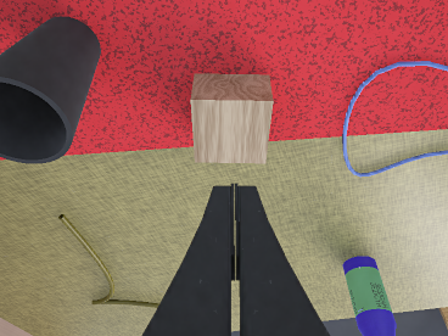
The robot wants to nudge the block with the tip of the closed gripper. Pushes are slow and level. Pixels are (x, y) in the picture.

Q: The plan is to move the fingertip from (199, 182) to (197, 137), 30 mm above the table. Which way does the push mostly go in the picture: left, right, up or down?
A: up

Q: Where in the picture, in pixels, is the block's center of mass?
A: (231, 119)

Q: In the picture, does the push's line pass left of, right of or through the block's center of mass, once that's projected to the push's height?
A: Left of it

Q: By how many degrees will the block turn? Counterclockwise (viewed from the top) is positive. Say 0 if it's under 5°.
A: -24
